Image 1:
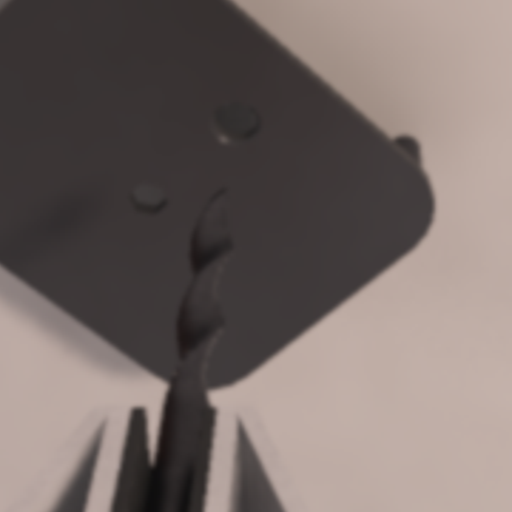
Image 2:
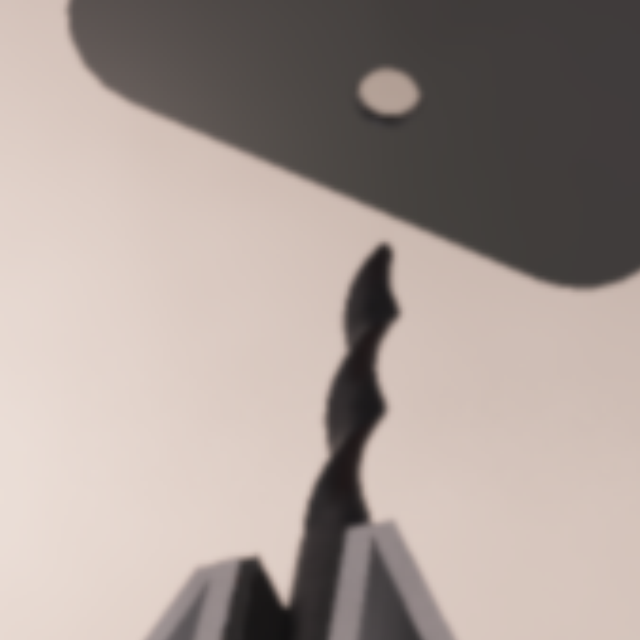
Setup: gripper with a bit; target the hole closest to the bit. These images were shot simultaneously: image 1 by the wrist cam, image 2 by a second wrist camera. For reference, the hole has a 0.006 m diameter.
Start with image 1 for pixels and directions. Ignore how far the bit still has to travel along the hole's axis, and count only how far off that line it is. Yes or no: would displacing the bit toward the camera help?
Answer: No
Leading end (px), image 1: [218, 203]
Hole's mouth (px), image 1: [235, 123]
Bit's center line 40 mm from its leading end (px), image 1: [177, 483]
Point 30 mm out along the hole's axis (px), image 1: [215, 270]
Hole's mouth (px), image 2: [387, 98]
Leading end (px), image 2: [380, 264]
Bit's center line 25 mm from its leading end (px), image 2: [347, 464]
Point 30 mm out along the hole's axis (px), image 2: [354, 277]
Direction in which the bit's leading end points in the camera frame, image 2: [0.00, -0.41, 0.91]
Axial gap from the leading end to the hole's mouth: 0.023 m
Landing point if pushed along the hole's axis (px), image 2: [402, 130]
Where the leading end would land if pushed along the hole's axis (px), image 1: [233, 99]

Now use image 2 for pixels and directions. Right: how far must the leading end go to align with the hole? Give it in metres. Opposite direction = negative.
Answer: -0.002

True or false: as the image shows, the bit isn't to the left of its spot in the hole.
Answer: True
